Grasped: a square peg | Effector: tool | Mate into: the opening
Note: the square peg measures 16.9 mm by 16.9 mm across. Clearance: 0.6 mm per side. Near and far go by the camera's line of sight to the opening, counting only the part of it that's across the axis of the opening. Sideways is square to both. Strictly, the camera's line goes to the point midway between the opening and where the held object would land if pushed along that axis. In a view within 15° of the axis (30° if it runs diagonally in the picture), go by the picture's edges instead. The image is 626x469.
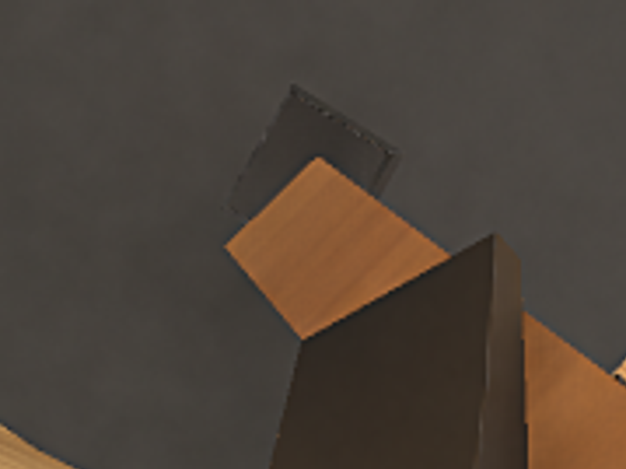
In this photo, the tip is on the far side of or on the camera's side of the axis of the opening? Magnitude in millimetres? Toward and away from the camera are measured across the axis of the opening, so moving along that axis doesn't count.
0 mm

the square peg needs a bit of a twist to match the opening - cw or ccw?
ccw

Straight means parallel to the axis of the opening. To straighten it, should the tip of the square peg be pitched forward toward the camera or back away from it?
The tip should be pitched forward toward the camera.

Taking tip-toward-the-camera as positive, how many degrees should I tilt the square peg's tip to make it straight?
2 degrees

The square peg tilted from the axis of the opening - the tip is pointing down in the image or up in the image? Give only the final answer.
Up

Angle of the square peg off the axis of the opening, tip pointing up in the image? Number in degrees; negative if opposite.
+5
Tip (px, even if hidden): [312, 242]
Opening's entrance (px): [314, 181]
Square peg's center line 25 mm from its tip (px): [373, 301]
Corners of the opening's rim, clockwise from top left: [295, 92], [396, 156], [333, 266], [228, 207]
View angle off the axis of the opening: 23°
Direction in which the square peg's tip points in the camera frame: [-0.39, -0.27, 0.88]
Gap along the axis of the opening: 9 mm
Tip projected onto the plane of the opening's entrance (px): [288, 228]
